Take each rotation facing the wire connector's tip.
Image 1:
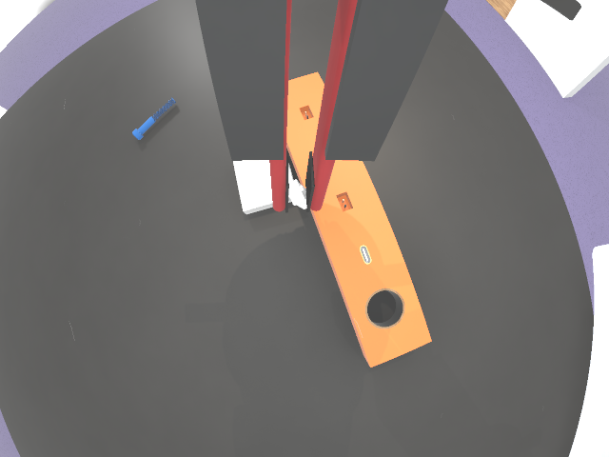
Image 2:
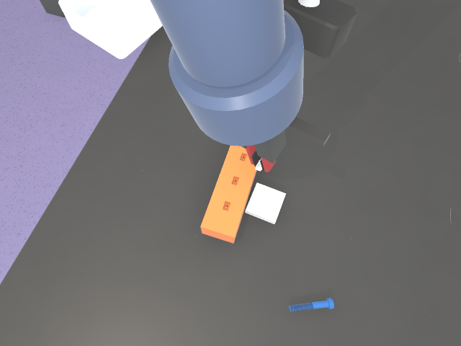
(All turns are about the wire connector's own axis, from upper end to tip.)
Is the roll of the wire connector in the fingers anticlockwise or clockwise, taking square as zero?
clockwise

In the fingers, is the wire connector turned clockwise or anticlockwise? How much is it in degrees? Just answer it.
22° clockwise
